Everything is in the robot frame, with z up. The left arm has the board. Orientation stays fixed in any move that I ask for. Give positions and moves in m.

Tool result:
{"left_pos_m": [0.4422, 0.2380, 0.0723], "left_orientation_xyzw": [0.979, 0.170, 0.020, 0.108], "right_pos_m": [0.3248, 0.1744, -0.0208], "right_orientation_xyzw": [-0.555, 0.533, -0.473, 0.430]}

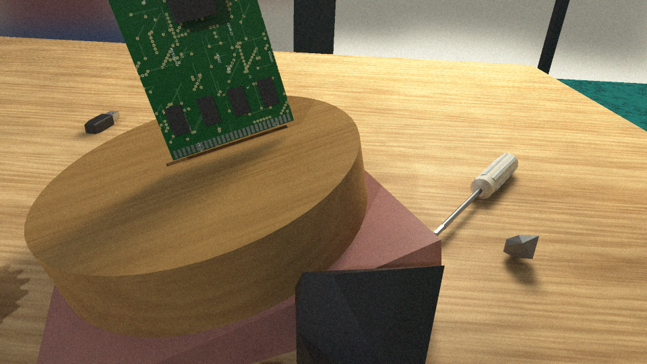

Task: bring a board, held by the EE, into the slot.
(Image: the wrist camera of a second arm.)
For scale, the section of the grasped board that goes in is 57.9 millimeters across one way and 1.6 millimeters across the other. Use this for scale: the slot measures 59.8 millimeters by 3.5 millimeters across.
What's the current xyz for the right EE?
[0.3248, 0.1744, -0.0208]
